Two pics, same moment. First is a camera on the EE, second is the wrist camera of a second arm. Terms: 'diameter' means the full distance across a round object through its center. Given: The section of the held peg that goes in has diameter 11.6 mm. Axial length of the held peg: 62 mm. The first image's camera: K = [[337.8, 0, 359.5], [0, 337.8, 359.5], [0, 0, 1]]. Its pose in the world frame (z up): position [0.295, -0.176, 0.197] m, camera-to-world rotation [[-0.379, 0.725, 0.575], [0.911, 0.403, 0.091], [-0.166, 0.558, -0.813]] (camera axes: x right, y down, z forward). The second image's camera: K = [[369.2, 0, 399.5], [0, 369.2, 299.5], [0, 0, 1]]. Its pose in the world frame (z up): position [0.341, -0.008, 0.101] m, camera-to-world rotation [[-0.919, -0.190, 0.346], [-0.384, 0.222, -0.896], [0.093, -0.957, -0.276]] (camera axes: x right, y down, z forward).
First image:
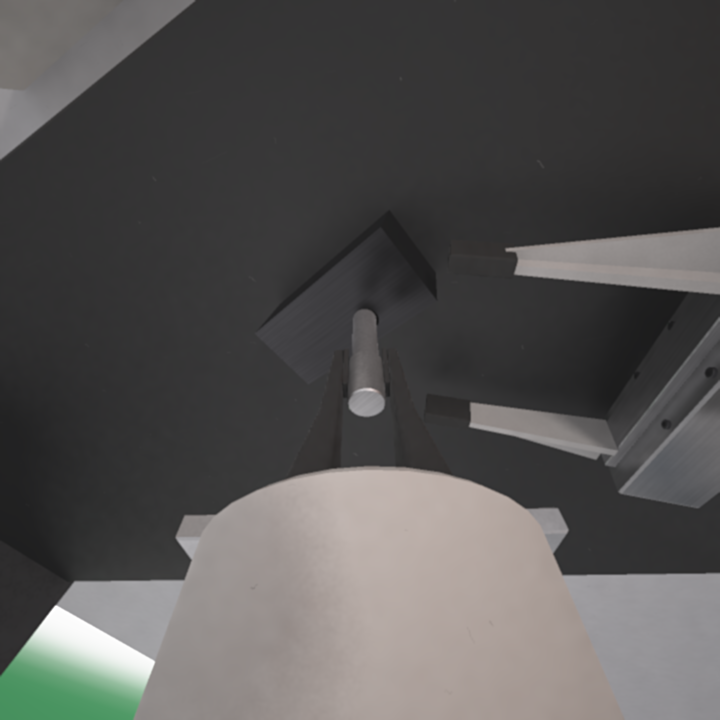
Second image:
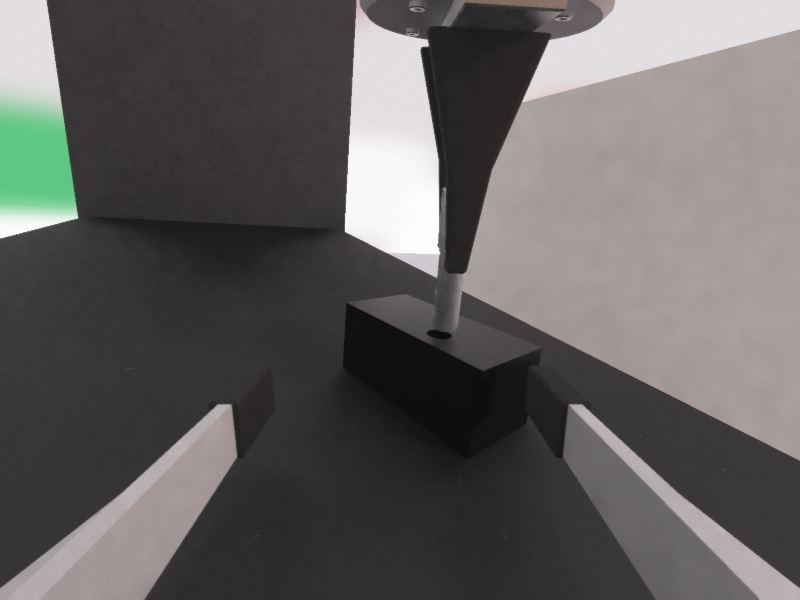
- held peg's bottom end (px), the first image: (364, 319)
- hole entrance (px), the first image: (367, 319)
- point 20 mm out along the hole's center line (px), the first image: (361, 339)
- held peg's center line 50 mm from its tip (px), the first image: (366, 383)
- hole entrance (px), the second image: (439, 334)
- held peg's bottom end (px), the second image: (444, 325)
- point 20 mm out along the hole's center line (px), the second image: (444, 292)
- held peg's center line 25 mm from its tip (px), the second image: (450, 275)
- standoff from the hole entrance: 4.0 mm
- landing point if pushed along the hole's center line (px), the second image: (443, 333)
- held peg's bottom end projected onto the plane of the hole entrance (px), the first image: (365, 315)
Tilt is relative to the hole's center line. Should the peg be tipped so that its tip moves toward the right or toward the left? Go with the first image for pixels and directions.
Its tip should move toward the right.
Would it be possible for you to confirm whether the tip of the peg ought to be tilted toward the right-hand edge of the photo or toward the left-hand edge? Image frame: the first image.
It ought to be tilted toward the right-hand edge.
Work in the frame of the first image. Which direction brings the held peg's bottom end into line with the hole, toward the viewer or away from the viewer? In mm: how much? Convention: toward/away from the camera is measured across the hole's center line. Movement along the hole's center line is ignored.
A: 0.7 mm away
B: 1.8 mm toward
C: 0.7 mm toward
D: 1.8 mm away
D
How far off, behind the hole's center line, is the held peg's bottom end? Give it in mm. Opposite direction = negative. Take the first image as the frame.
-1.8
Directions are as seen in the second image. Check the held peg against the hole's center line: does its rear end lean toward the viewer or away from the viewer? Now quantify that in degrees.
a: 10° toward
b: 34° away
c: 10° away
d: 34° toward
a
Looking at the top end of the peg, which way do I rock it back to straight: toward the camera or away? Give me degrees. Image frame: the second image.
Away from the camera, 10°
